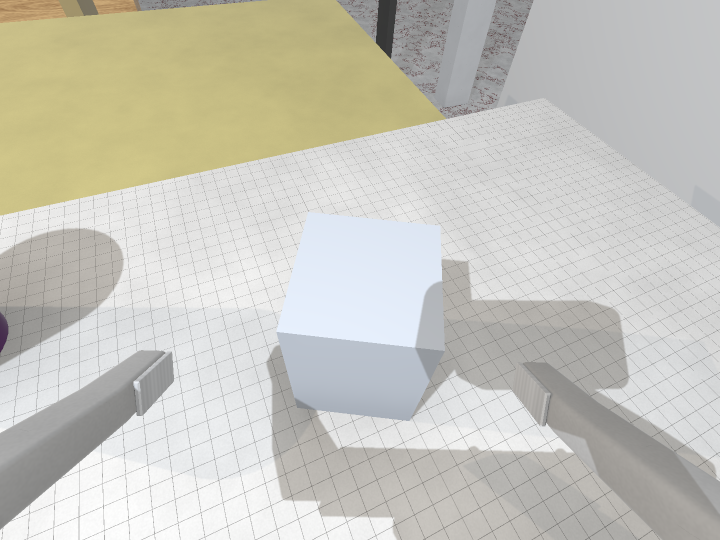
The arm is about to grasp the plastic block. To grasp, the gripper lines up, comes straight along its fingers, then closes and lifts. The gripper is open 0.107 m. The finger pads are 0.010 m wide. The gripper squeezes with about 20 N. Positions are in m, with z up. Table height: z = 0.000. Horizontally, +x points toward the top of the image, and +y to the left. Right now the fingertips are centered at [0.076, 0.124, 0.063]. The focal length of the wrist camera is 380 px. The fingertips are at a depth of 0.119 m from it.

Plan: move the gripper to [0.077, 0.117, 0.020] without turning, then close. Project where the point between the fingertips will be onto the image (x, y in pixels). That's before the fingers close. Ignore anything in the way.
[361, 409]

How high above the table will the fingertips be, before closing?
0.020 m

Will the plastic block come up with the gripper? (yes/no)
no
